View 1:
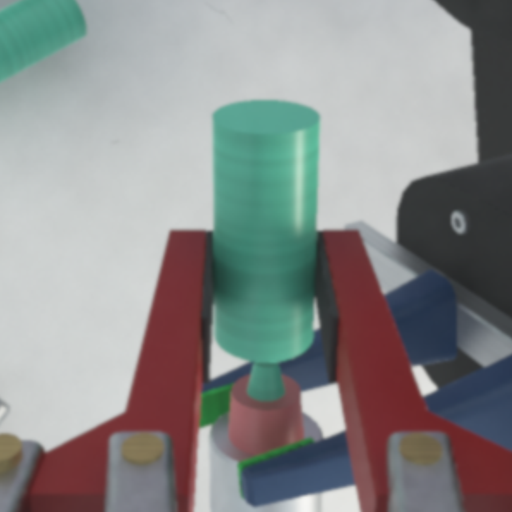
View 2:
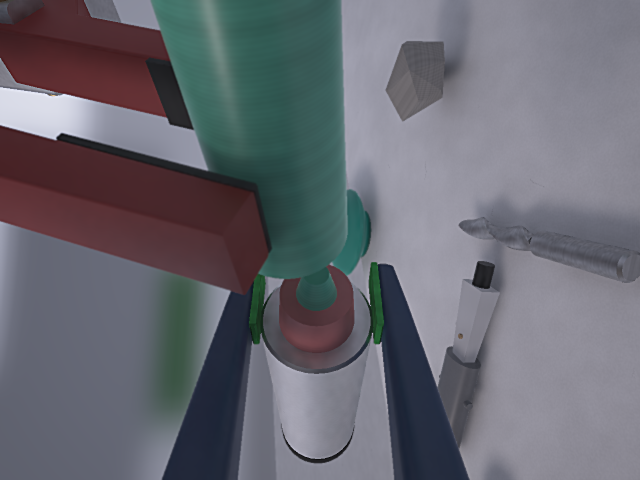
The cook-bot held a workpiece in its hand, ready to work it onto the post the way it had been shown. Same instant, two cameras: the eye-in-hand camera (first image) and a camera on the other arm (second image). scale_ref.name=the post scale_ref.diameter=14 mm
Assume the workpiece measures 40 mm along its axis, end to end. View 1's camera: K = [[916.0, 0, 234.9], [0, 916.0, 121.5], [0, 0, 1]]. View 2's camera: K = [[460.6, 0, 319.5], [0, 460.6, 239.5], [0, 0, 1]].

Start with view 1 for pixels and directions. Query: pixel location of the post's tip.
[266, 361]

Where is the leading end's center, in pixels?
[263, 335]

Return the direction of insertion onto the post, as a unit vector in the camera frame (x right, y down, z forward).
[0.01, 0.96, 0.26]

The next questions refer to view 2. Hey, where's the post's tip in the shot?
[316, 273]

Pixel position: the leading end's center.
[290, 232]

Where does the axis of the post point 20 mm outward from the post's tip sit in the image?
[315, 185]

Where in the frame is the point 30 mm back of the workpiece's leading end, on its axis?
[256, 39]

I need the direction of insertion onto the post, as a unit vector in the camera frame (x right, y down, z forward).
[0.00, 0.61, 0.79]

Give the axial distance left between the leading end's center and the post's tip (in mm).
7.7 mm

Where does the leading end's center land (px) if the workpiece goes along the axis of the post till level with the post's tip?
[292, 262]

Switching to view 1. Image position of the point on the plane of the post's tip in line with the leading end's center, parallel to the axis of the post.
[263, 374]

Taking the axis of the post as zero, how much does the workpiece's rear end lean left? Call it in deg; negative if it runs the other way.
-1

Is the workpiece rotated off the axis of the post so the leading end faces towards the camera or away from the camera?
away

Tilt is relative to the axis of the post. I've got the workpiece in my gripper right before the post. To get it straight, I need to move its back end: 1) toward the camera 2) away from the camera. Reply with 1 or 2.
2

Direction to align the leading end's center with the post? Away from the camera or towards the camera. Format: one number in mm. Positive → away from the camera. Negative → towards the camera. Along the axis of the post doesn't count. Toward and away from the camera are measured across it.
+4.4

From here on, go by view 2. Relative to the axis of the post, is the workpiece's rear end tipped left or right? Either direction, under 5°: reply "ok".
ok

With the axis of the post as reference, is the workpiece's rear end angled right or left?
left
